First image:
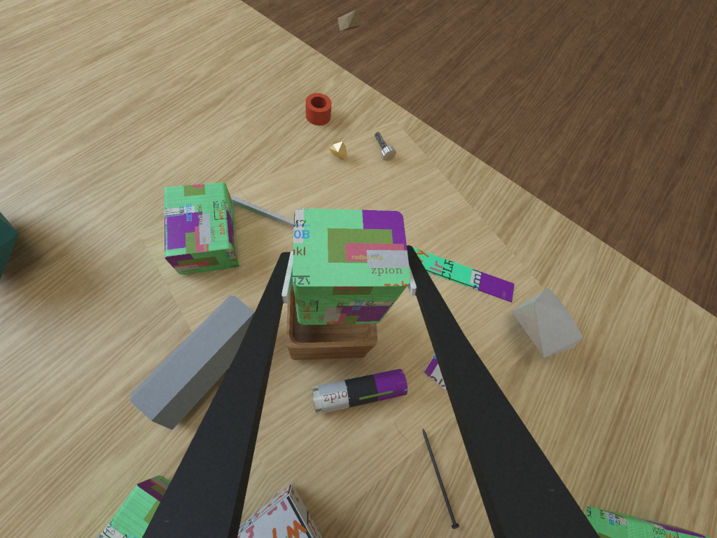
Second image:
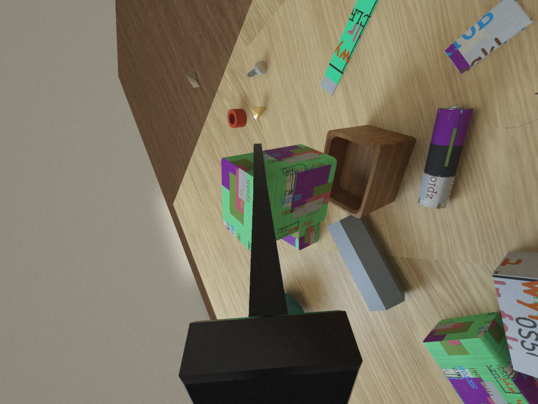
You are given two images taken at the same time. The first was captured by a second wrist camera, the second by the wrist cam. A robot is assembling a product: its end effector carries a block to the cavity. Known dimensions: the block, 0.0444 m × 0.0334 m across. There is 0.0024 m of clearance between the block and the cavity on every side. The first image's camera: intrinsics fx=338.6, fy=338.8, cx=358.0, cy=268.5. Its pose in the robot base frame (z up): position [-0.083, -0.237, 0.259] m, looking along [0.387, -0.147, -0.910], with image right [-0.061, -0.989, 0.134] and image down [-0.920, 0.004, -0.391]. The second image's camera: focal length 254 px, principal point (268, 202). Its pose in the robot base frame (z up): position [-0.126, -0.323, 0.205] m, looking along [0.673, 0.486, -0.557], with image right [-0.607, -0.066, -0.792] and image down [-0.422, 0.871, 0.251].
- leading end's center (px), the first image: (339, 294)
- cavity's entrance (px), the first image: (332, 311)
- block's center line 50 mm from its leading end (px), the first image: (349, 254)
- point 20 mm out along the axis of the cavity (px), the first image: (334, 301)
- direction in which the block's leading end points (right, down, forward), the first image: [-0.13, 0.39, 0.91]
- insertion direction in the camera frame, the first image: [-0.13, 0.39, 0.91]
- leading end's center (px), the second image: (311, 182)
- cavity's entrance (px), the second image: (343, 174)
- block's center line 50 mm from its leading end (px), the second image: (248, 201)
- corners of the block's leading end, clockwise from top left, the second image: (298, 142), (337, 158), (324, 222), (291, 200)
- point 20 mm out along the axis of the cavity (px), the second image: (326, 179)
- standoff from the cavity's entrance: 35.9 mm
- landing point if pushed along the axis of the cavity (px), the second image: (345, 172)
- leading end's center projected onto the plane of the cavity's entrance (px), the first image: (334, 312)

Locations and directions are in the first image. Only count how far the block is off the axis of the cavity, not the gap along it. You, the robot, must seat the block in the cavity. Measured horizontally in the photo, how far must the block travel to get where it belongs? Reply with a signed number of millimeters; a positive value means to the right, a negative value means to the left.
-1.8 mm

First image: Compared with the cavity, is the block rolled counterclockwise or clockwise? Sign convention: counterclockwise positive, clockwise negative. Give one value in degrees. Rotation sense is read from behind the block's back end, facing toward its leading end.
0
